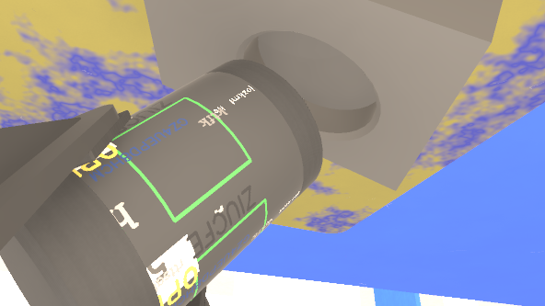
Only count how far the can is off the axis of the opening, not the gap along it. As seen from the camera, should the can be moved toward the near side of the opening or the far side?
near
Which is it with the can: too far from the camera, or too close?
Too far from the camera, 1.6 mm.
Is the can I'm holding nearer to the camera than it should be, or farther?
It's farther than it should be.
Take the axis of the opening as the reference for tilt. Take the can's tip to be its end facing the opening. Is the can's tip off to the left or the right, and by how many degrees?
The right, 17.6°
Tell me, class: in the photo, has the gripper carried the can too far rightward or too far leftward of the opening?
It has carried it too far leftward.
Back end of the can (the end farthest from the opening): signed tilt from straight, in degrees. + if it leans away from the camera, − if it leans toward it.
-10.6°
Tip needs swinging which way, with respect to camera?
Toward the camera.
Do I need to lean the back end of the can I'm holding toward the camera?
No.
